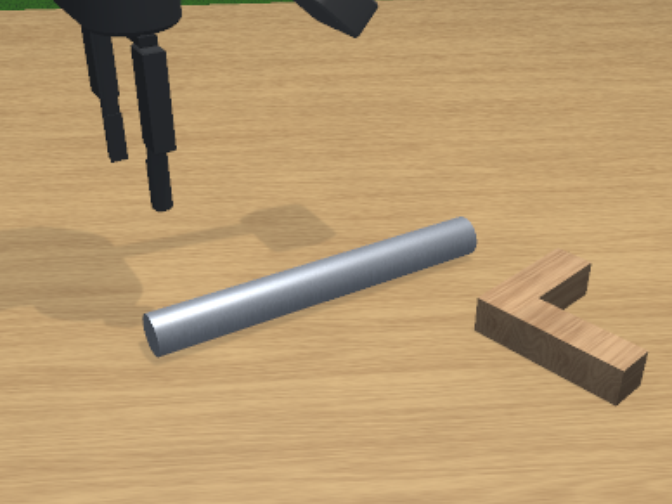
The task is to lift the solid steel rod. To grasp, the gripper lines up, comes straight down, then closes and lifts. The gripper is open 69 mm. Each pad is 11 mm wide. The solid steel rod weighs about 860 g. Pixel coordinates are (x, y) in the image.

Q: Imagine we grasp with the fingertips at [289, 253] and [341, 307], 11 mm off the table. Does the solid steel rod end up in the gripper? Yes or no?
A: Yes
